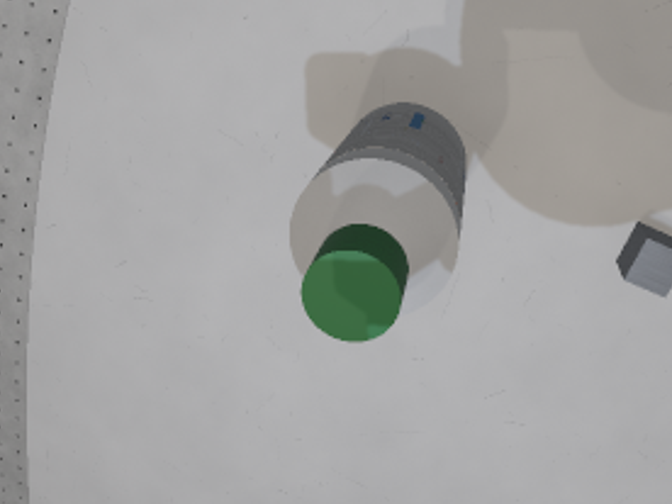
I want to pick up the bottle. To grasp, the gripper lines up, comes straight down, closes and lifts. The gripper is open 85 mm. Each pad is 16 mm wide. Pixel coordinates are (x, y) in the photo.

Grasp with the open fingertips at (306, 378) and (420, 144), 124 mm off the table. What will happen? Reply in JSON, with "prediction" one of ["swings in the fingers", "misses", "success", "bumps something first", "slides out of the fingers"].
{"prediction": "success"}
